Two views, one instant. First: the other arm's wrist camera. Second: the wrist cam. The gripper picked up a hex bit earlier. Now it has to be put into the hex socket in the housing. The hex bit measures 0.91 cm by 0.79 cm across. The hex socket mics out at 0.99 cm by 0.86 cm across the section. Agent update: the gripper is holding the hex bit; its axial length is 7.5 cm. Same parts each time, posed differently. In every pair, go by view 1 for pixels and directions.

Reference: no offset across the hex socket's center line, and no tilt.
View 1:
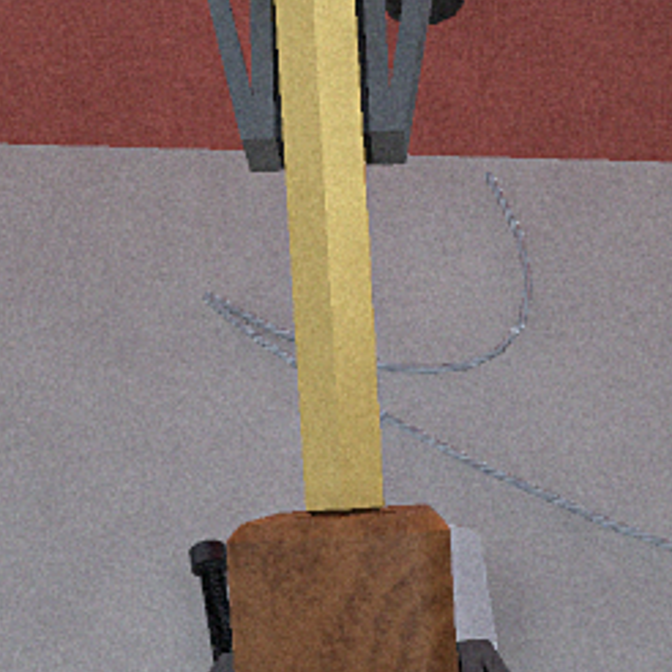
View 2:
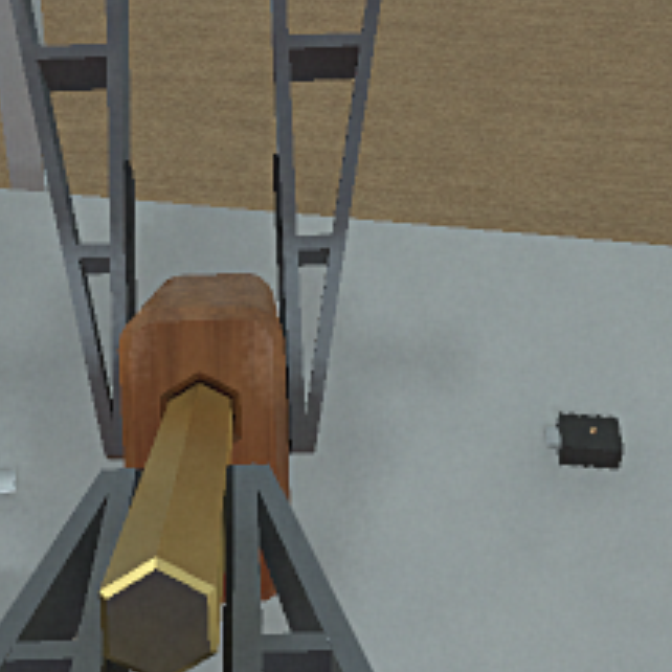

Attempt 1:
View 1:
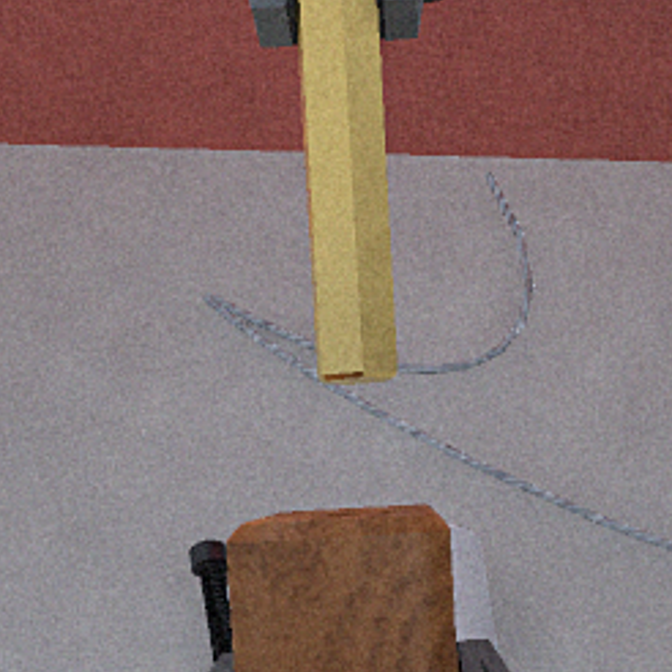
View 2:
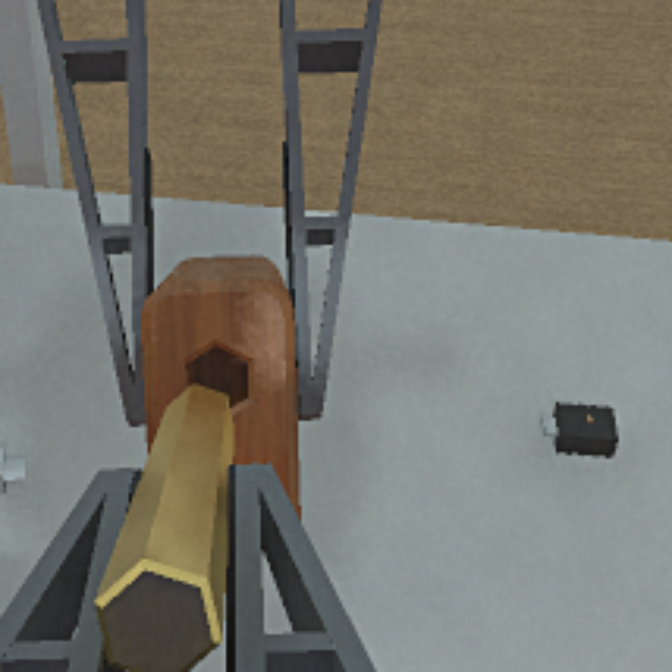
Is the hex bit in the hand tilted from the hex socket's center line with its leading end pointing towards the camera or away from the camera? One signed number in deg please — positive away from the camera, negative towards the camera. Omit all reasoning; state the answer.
0
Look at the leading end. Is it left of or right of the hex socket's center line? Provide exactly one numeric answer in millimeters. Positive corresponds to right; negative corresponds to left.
2.0
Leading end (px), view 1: (357, 381)
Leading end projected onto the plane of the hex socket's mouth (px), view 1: (365, 512)
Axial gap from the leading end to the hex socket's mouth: 13.9 mm

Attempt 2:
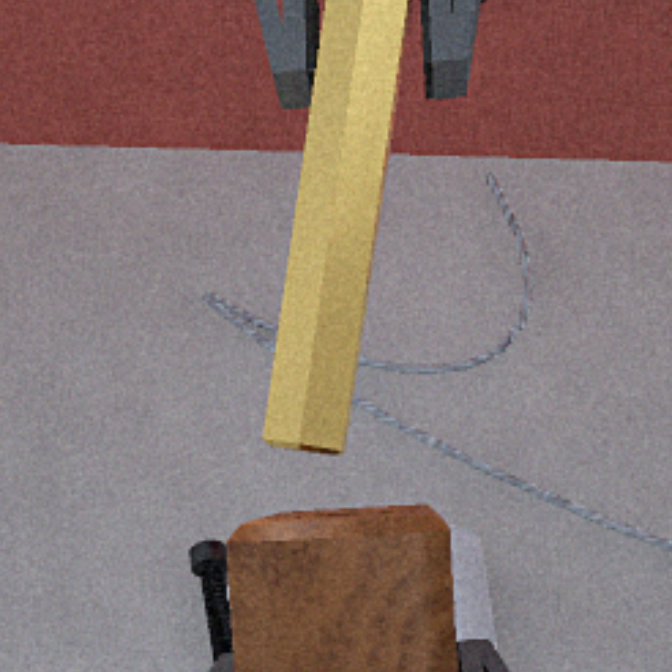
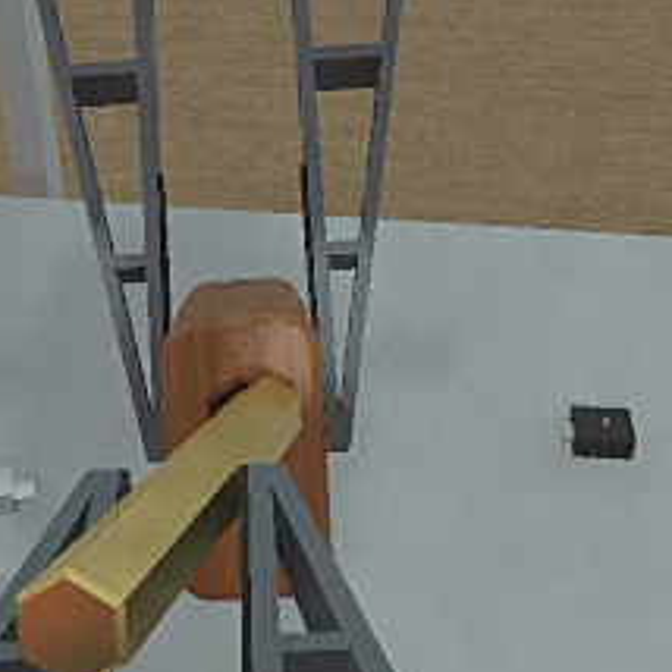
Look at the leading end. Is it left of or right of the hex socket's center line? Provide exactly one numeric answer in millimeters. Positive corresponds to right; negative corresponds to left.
-3.9
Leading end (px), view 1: (303, 451)
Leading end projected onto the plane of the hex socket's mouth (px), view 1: (307, 517)
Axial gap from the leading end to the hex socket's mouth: 6.7 mm

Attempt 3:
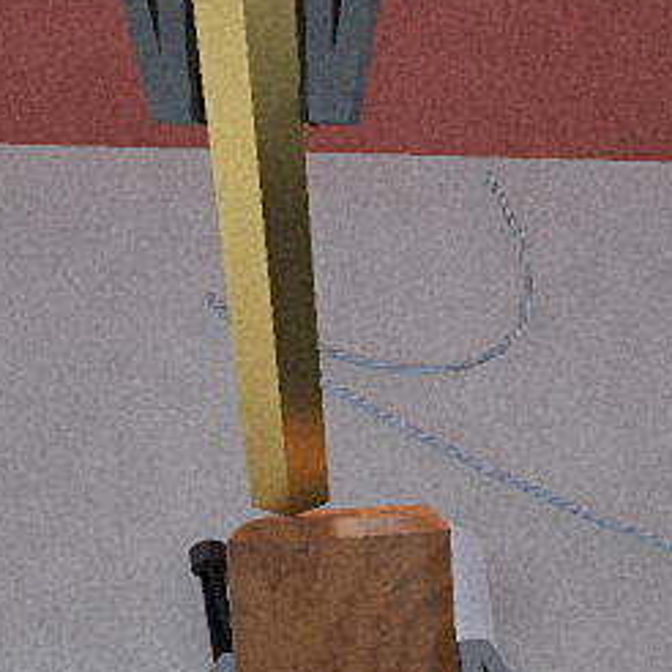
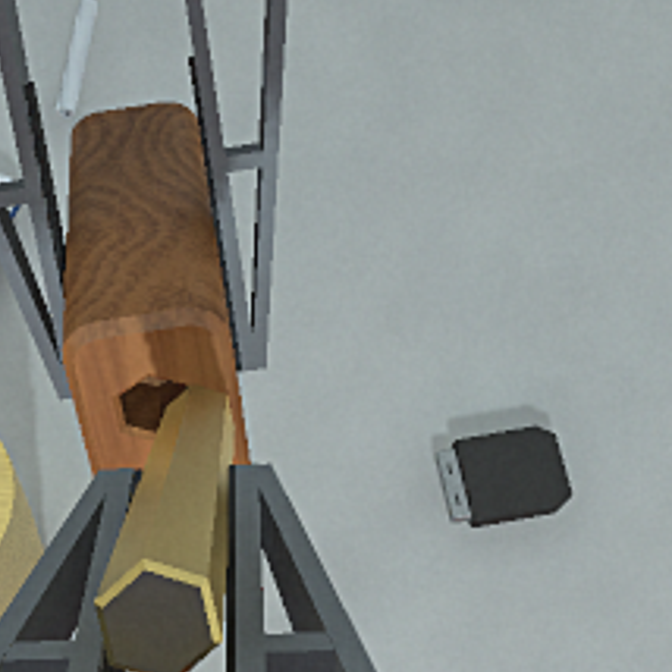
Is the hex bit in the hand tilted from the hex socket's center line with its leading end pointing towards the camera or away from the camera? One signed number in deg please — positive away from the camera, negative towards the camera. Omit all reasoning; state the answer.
30
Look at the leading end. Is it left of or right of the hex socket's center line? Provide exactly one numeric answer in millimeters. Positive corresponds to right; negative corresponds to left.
-5.6
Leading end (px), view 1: (291, 497)
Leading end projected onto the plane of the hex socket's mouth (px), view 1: (292, 517)
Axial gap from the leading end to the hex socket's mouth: 2.1 mm

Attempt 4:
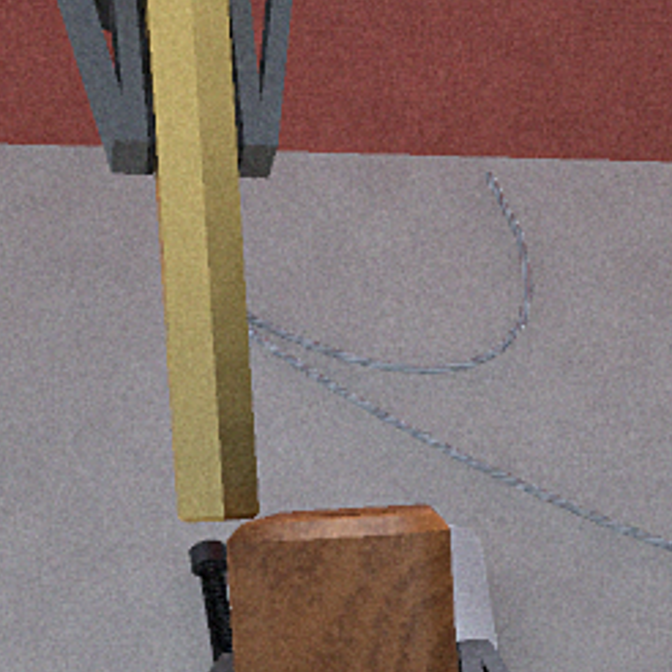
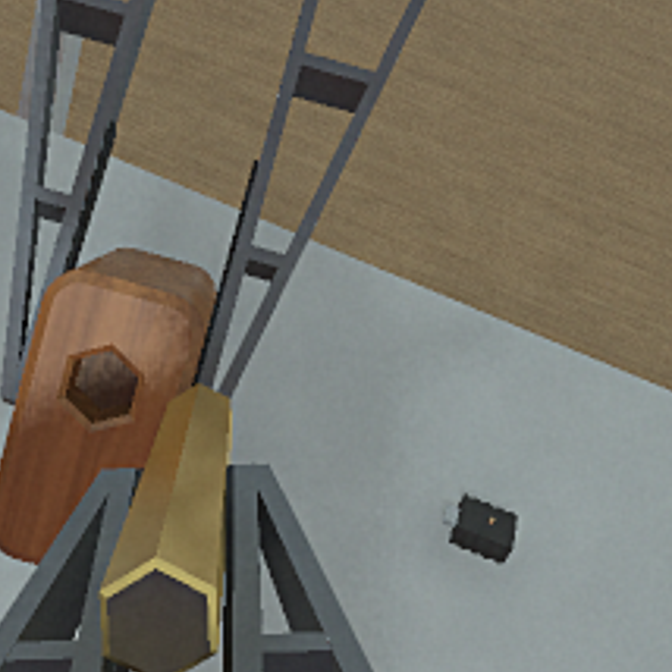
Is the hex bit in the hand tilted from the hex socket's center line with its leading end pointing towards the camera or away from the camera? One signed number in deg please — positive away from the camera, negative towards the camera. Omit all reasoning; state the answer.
0
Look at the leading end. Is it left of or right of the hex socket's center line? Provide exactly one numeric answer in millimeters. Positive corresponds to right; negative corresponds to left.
-13.2
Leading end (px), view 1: (218, 520)
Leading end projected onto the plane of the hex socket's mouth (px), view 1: (218, 521)
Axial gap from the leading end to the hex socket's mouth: 0.1 mm

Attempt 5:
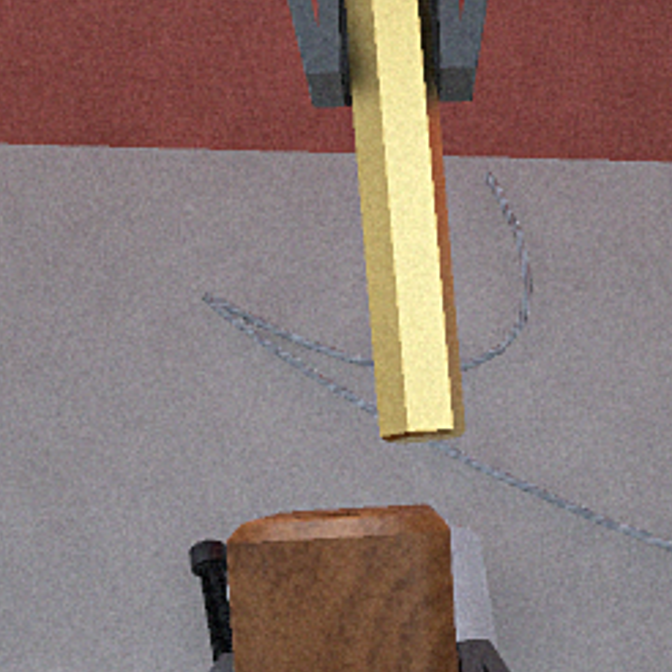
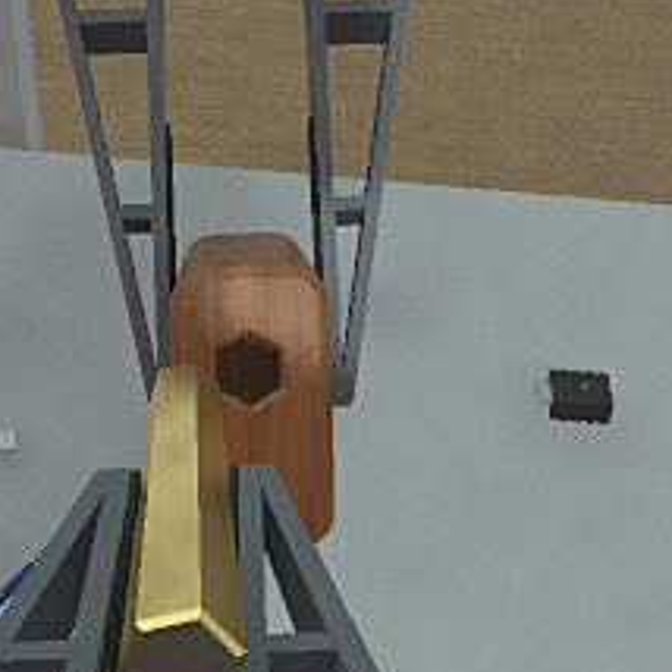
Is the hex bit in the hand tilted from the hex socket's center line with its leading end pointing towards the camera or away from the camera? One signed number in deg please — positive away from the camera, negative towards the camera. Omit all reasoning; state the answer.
-3
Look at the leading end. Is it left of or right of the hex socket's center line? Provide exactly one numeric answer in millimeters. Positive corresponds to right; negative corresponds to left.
8.4
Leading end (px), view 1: (423, 439)
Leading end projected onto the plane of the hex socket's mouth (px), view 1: (427, 509)
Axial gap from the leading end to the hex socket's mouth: 7.3 mm
